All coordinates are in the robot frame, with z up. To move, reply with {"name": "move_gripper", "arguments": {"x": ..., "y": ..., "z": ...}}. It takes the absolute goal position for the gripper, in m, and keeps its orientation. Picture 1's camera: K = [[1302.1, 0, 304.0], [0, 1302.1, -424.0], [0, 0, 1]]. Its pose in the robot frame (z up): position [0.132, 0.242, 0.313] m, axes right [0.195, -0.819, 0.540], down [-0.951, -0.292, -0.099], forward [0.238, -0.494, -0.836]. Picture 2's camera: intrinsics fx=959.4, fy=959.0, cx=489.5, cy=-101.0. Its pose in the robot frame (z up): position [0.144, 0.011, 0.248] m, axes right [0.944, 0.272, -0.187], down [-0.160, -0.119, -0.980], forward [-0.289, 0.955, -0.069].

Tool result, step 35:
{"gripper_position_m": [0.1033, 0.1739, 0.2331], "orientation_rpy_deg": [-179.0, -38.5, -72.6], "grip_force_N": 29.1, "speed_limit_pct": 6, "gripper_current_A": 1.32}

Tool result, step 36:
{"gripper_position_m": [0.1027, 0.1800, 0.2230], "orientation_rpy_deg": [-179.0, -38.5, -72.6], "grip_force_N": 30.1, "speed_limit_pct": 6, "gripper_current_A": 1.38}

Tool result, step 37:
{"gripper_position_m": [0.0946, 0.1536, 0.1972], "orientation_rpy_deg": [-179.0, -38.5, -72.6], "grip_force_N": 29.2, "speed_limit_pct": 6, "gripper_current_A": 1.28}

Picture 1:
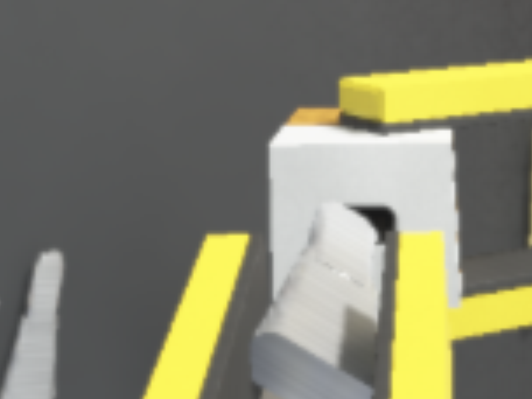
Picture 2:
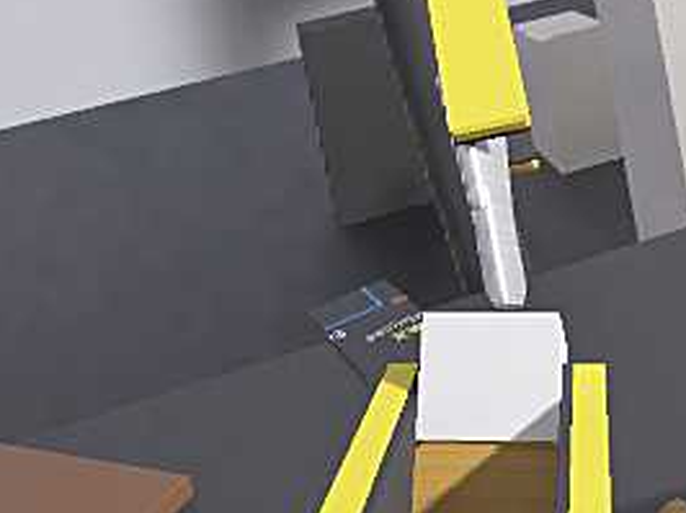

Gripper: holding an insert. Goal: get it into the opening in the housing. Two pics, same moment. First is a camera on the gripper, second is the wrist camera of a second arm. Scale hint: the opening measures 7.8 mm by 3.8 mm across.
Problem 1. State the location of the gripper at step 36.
[0.1027, 0.1800, 0.2230]
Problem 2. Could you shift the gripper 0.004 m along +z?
{"name": "move_gripper", "arguments": {"x": 0.0946, "y": 0.1536, "z": 0.2012}}
